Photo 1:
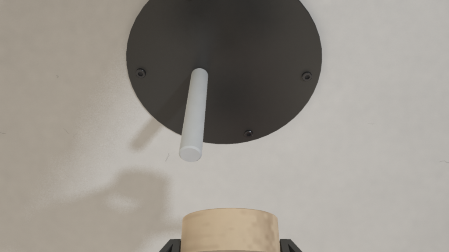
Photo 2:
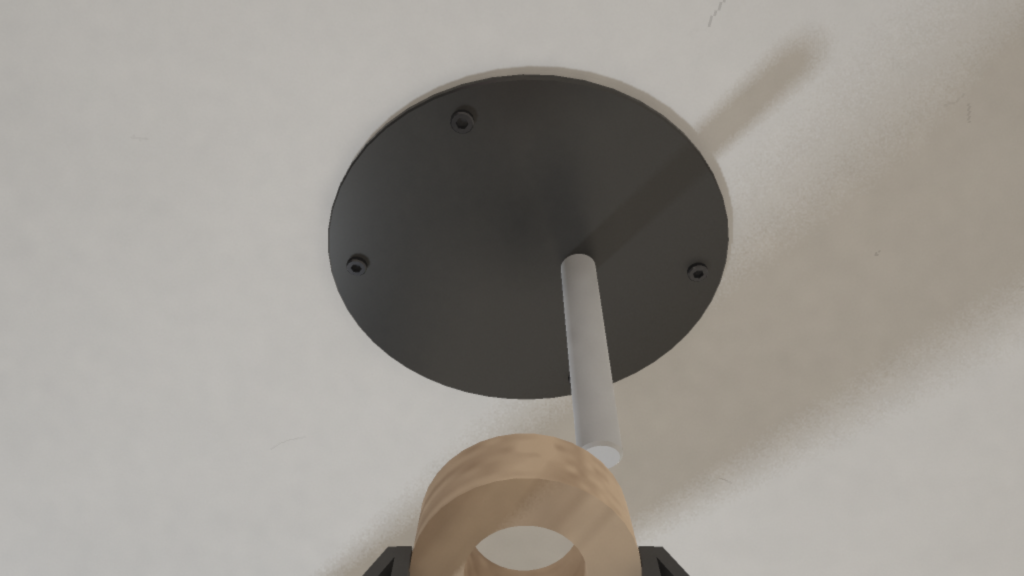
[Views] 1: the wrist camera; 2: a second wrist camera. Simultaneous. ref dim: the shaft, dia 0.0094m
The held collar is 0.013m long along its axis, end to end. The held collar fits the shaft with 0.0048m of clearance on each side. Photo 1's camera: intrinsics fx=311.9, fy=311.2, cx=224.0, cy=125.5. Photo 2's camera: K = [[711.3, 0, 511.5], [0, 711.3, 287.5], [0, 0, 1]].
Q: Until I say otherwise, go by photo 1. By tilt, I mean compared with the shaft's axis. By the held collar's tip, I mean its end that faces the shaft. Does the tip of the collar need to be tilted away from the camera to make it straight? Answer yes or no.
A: yes

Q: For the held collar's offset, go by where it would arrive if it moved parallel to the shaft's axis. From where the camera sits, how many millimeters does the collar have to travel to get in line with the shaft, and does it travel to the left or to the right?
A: 16.7 mm, to the left

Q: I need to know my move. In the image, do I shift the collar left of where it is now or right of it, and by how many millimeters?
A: Left of it, 16.7 mm

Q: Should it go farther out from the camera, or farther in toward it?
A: Farther in toward the camera, 10.7 mm.
